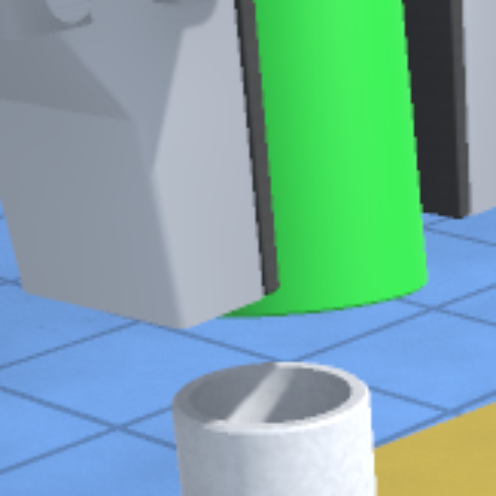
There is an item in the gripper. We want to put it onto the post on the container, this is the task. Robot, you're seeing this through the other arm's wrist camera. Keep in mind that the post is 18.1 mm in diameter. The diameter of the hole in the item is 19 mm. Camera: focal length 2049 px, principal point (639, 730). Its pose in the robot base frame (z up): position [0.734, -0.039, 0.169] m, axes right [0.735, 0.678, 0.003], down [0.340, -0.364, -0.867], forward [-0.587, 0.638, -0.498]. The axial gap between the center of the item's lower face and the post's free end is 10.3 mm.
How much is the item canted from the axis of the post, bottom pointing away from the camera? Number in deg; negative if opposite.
-9

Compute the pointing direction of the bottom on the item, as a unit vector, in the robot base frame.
[0.14, -0.07, -0.99]

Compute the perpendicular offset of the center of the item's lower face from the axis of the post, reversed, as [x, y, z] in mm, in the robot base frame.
[-4.1, -0.5, 0.0]

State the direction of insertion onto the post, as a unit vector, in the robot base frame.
[0.00, 0.00, -1.00]

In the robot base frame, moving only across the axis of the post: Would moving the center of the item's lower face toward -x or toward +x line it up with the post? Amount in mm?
-x, 4.1 mm

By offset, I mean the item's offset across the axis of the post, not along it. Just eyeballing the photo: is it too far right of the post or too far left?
It's too far right.

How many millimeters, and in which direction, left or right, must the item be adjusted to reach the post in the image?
2.9 mm, left

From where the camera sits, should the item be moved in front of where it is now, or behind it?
behind

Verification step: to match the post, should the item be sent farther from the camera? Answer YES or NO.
YES
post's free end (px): (270, 394)
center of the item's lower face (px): (294, 293)
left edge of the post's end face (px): (170, 400)
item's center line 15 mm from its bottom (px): (273, 117)
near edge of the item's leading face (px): (296, 315)
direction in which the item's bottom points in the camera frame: [0.06, 0.93, 0.37]
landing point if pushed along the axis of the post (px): (303, 403)
